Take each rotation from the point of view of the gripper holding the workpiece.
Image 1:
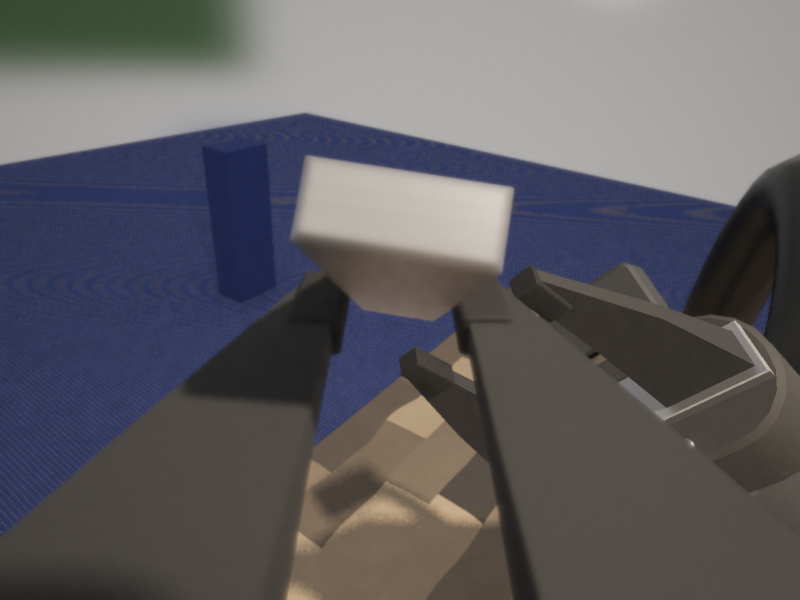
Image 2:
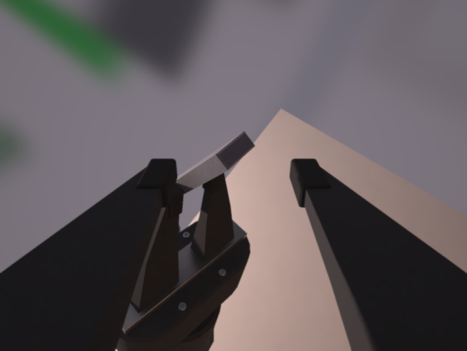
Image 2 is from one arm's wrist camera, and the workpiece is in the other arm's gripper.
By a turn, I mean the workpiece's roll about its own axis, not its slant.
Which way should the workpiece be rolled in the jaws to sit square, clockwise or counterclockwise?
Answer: counterclockwise
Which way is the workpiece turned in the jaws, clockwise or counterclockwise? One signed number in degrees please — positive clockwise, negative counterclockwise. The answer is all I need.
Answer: 9
